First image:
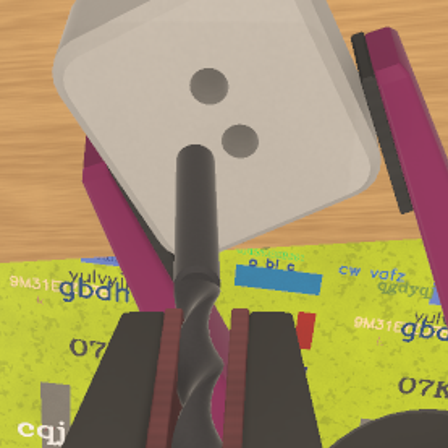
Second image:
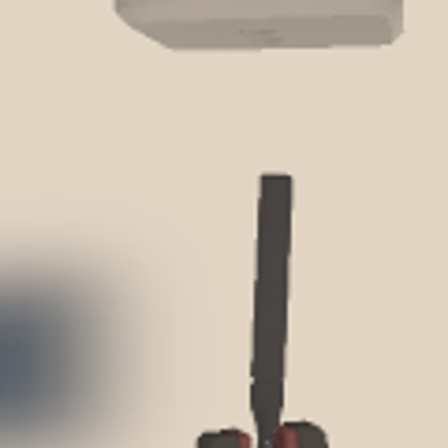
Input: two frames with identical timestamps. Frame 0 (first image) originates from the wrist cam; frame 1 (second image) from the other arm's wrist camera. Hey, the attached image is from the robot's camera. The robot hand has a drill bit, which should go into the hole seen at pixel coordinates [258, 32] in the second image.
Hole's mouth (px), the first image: (240, 141)
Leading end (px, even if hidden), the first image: (195, 160)
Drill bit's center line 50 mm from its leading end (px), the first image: (199, 418)
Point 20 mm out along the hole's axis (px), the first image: (239, 215)
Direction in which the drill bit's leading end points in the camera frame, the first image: [-0.08, -0.65, 0.76]
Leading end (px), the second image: (276, 174)
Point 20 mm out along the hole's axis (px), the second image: (259, 174)
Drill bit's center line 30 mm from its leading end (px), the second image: (267, 386)
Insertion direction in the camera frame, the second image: [-0.01, -0.98, 0.21]
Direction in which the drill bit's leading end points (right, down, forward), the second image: [0.05, -0.98, 0.18]
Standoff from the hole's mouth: 19.9 mm
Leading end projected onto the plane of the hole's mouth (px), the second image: (274, 40)
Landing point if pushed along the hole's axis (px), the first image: (200, 89)
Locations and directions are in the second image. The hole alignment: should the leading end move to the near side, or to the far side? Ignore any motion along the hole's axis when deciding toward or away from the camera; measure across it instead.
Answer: Near side
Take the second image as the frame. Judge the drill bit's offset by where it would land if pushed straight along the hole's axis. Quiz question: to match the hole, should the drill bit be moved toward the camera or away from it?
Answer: Toward it
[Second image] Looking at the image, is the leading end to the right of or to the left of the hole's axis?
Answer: Right
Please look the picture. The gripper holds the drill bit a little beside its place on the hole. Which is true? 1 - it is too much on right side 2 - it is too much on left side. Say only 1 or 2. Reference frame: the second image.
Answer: 1
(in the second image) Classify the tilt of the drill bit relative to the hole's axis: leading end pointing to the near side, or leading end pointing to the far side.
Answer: Near side
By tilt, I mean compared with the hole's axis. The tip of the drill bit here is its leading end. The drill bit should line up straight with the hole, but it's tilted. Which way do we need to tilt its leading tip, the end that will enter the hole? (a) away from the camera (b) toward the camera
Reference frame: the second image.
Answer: a
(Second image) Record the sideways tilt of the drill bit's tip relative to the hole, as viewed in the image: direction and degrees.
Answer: Right, 3°
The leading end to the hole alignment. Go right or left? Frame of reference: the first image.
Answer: Right
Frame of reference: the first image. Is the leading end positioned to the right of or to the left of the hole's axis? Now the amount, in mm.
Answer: Left, 6.1 mm
